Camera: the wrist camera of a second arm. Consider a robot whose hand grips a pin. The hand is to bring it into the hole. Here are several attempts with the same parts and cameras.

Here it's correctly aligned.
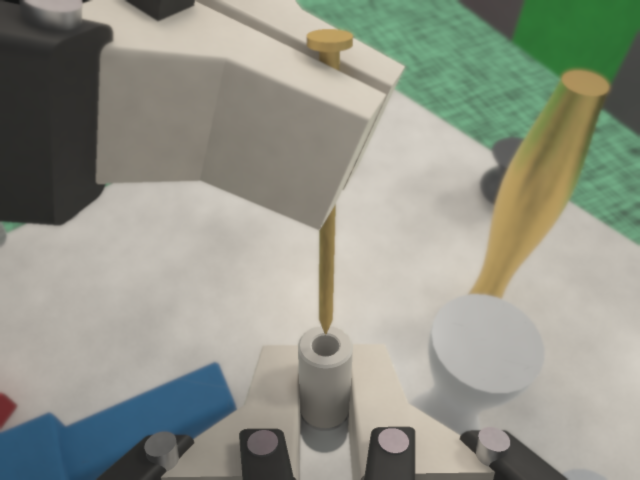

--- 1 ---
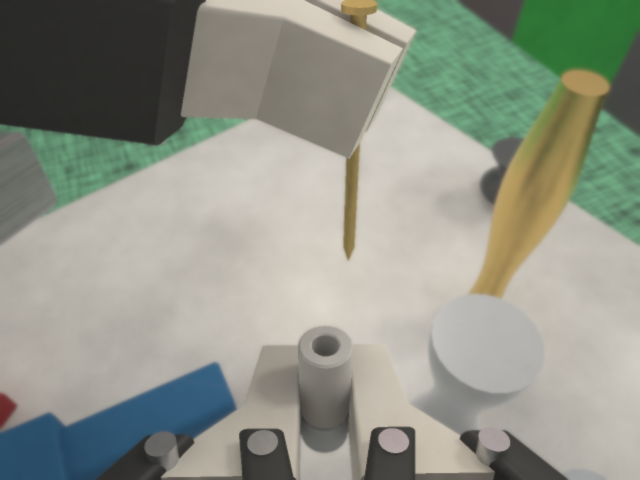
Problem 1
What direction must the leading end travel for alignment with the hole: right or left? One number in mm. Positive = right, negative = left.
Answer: -3.7

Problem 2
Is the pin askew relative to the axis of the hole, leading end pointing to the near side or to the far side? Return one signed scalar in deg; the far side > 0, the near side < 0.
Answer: 1
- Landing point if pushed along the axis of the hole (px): (347, 266)

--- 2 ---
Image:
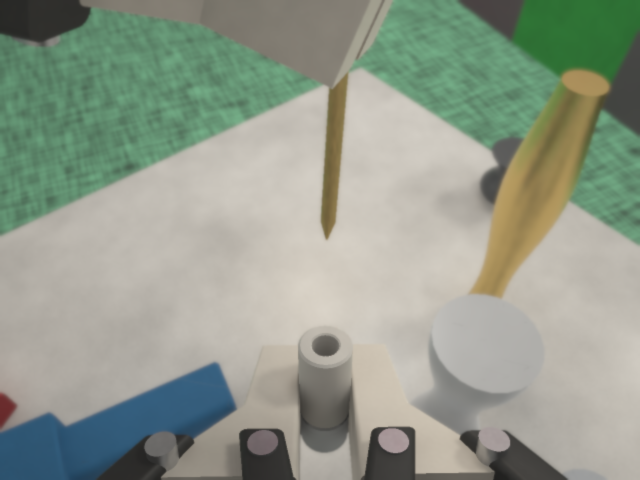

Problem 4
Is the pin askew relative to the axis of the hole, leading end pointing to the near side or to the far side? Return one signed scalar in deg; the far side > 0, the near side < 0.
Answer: 1
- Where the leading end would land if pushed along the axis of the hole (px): (325, 325)

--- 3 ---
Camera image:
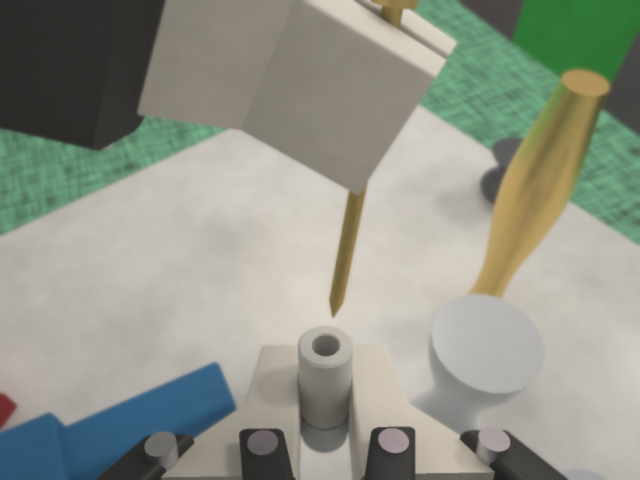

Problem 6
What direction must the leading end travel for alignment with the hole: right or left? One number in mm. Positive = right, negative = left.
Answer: -1.2

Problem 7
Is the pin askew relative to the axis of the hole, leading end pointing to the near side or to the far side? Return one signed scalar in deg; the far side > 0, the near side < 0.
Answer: -2
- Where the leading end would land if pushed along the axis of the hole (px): (332, 346)

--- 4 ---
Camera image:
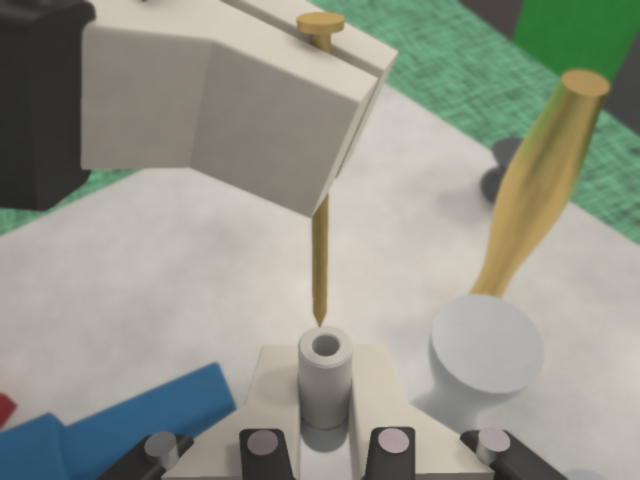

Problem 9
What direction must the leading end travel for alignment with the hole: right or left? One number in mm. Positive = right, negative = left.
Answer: 1.0

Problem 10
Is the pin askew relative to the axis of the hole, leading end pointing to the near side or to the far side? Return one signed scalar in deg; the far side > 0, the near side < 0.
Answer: 0
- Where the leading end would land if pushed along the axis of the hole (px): (319, 345)

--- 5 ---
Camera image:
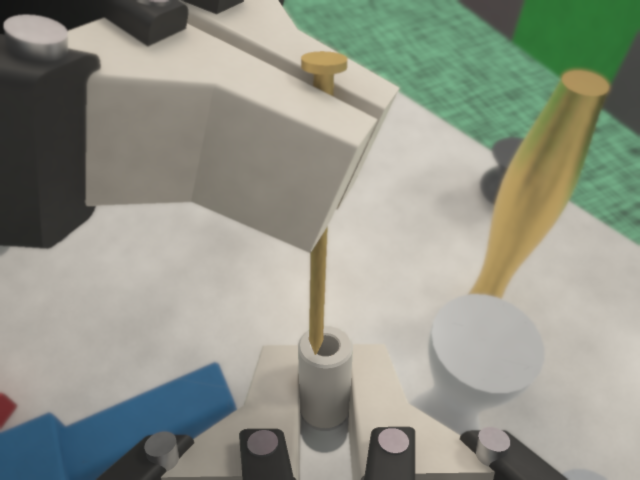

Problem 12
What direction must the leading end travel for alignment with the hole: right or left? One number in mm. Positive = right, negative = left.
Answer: 1.7

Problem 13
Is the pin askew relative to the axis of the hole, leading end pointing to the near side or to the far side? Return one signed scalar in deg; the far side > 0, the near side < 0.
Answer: -1
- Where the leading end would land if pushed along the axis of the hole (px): (315, 357)

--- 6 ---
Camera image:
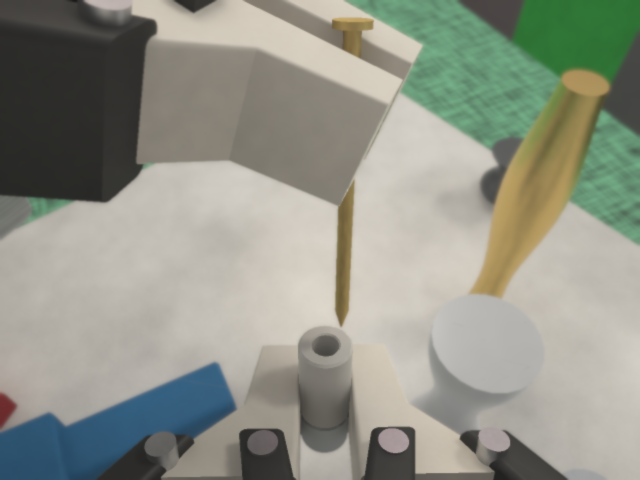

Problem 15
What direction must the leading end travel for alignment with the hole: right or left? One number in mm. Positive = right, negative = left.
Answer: -2.6

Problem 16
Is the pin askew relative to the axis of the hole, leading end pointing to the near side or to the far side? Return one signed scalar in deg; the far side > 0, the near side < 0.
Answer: -8
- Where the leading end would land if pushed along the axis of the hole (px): (340, 337)

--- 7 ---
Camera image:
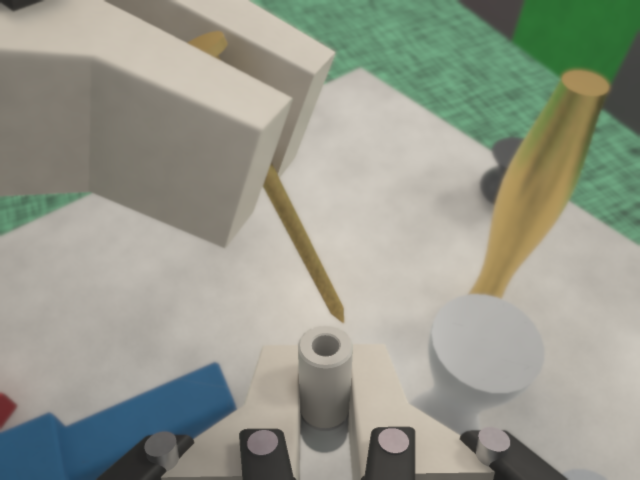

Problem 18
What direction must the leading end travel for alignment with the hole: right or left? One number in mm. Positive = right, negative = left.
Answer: -2.9

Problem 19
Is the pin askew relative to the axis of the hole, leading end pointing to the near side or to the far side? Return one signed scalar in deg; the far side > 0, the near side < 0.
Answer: 7
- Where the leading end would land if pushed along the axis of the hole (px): (342, 348)
